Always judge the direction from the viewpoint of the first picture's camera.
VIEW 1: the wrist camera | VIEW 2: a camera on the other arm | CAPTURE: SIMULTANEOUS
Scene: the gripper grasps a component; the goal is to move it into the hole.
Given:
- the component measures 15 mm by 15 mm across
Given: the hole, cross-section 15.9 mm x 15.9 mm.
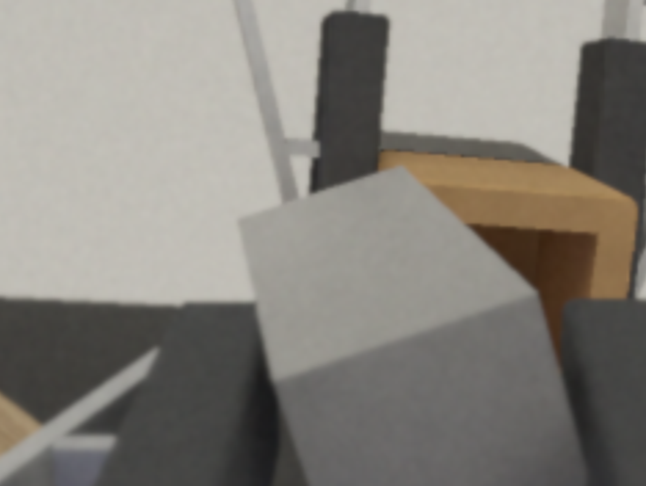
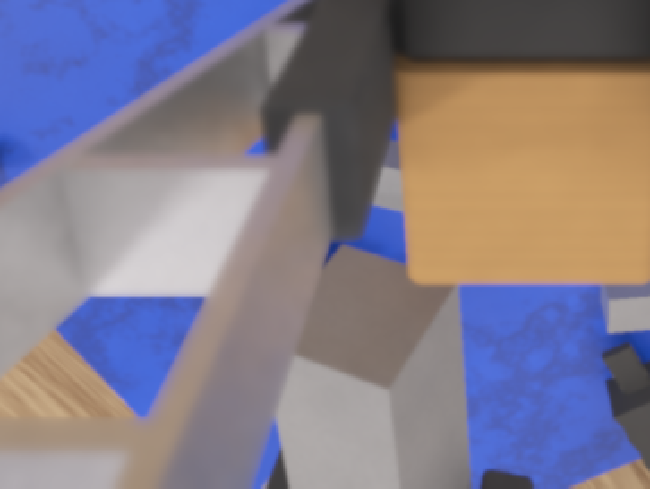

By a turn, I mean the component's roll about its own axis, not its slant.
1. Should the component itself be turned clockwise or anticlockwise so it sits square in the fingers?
clockwise
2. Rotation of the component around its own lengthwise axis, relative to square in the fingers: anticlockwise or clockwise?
anticlockwise
